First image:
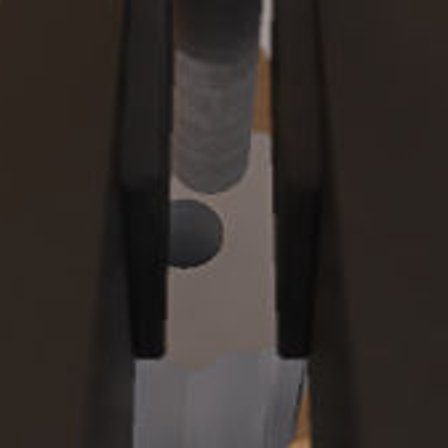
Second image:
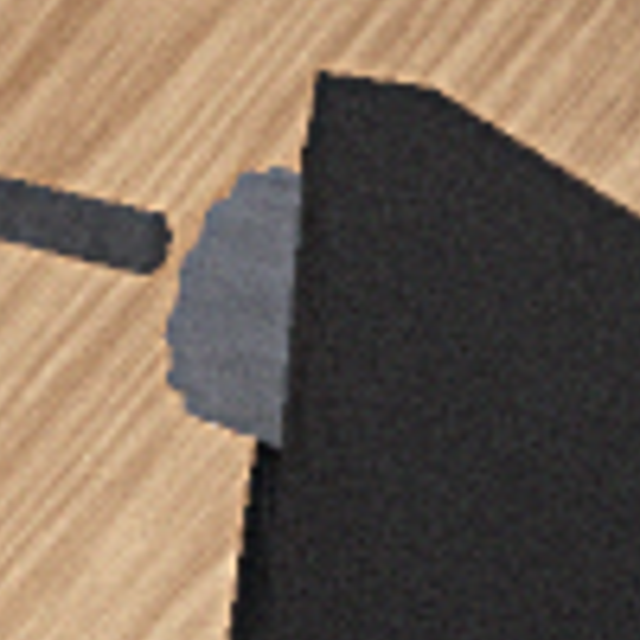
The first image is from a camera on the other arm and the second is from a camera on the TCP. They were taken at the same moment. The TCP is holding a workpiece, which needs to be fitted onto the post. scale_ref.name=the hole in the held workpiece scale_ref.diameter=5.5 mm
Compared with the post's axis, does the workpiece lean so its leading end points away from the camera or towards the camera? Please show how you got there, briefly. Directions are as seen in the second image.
Leading end at (238, 292)
10 mm back along its center line: (354, 329)
If it were straight, that would be at (362, 321)
The difference has a component of 4.2 px towards the camera
At about 3.83 px/mm, that's 4.2 / 3.83 = 1.1 mm
Its back end leans asin(1.1 / 10) = 6° that way, so its leading end points away from the camera
Answer: Away
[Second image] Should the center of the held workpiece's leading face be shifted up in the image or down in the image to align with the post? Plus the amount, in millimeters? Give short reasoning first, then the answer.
Leading end at (238, 292), post at (160, 246)
Gap along the axis ≈ 7.4 mm
Pushed straight on, it lands at (150, 271)
Its miss has a component of 27.0 px down in the image
Scale that way ≈ 12.9 px/mm
Offset = 27.0 / 12.9 = 2.1 mm
Answer: Up, 2.1 mm
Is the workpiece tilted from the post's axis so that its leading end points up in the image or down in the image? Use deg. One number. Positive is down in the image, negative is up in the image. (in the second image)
-4
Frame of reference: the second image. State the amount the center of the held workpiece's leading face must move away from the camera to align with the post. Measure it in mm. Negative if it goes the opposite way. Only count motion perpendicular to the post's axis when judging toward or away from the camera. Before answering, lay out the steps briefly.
The second image: leading end at (238, 292), post at (160, 246)
The first image: leading end at (184, 233), post at (209, 161)
Let g be the gap along the axis, d the offset away from the second image's camera, and s the offset downward in the second image
s ≈ 2.1 mm
In the second image it looks 6.5 mm out along the axis: 0.92 g + 0.39 d = 6.5
In the first image it looks 4.8 mm out along the axis: 0.45 g - 0.78 d + 0.45 s = 4.8
Solving: g = 7.4 mm, d = -0.7 mm
Answer: 0.7
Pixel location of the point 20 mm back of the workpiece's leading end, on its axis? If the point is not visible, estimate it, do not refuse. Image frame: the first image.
(177, 372)
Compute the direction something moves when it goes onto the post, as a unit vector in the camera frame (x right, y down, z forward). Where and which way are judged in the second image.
[-0.91, -0.14, 0.38]
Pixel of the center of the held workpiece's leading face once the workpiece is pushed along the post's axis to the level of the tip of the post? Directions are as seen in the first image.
(185, 185)
